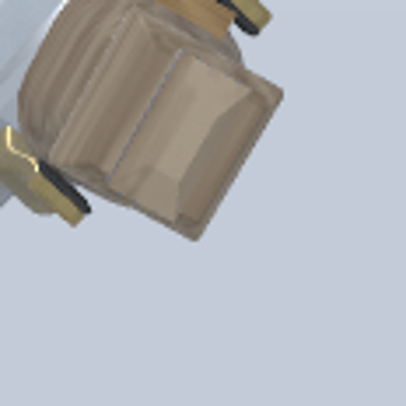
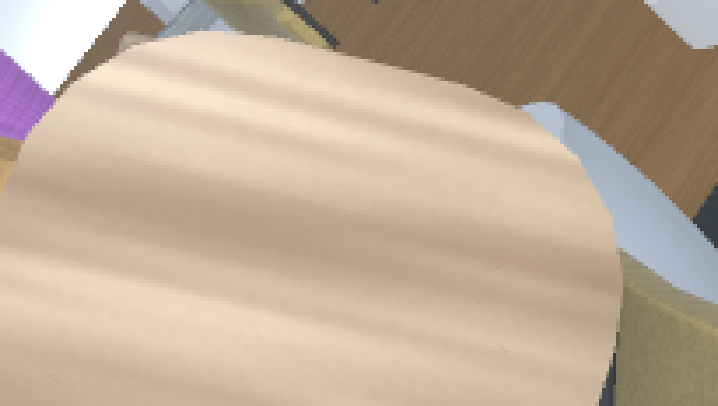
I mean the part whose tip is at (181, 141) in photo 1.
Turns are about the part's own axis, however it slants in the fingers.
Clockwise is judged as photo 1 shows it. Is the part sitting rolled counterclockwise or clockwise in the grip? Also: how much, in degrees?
counterclockwise, 14 degrees

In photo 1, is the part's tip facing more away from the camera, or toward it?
toward
